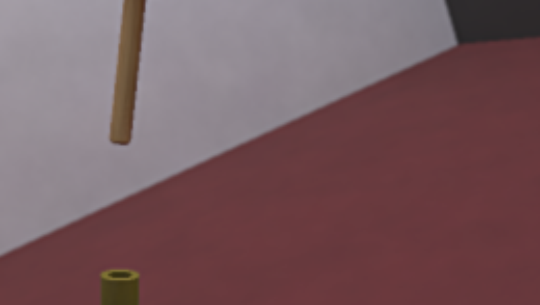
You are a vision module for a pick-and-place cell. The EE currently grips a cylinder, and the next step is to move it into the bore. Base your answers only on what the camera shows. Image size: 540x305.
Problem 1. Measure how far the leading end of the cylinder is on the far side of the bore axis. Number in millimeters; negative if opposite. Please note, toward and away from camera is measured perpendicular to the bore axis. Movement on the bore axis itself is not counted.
0.1
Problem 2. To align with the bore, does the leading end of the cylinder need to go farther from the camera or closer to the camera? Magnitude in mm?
Closer, 0.1 mm
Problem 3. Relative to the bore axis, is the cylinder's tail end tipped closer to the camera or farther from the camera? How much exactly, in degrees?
Farther, 2 deg
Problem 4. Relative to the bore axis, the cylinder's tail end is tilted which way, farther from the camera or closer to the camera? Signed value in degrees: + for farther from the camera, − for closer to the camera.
2
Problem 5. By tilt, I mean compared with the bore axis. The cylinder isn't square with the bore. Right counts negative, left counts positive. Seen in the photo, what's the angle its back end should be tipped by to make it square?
6°
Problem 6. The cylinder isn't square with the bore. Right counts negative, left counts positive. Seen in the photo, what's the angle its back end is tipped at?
-6°
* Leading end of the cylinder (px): (119, 143)
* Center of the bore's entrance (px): (119, 274)
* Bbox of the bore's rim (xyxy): [107, 271, 131, 278]
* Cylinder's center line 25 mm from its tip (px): (132, 21)
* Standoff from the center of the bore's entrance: 27.6 mm
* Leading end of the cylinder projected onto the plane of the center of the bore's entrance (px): (118, 274)
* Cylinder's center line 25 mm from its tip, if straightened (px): (120, 20)
